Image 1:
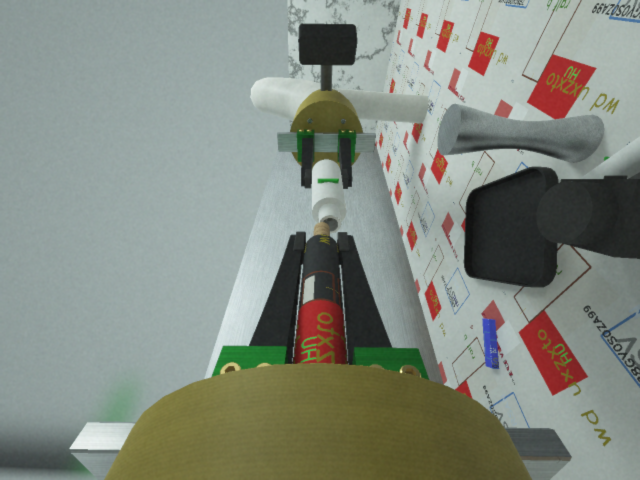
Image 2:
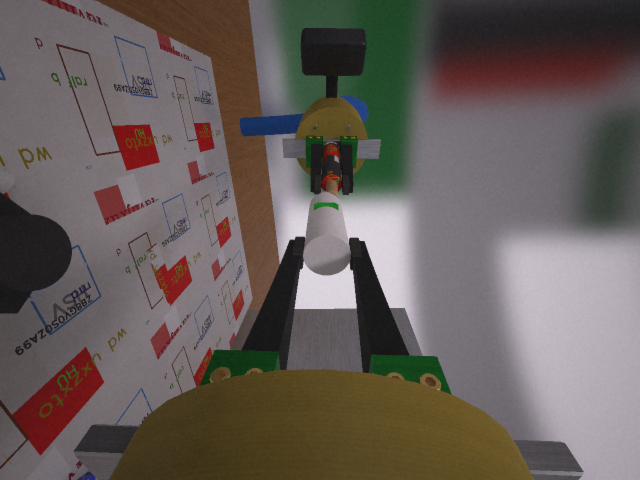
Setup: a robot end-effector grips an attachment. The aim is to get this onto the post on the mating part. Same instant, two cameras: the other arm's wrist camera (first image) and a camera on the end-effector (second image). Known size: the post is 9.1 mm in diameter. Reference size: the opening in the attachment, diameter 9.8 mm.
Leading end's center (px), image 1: (330, 224)
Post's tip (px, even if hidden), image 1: (321, 228)
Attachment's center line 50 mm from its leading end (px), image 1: (327, 187)
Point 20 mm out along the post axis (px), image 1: (321, 213)
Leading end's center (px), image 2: (325, 200)
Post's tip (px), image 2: (331, 197)
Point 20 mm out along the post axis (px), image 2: (332, 210)
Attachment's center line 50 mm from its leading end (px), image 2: (326, 232)
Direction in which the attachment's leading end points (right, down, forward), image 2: [0.00, -0.50, 0.87]
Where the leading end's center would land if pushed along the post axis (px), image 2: (325, 197)
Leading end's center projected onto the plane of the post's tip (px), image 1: (330, 228)
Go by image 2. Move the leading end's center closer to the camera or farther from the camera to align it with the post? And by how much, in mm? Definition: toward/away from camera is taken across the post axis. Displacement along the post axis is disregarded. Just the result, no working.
0 mm
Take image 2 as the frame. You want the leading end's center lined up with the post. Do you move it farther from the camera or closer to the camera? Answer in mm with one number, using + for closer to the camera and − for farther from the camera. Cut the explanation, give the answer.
0
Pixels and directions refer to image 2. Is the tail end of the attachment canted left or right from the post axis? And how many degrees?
Right, 1°
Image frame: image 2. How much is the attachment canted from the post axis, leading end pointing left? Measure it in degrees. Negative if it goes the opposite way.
1
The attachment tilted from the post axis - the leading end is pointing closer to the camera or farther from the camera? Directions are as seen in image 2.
Farther
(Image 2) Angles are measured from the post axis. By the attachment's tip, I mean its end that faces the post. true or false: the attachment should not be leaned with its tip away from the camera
true
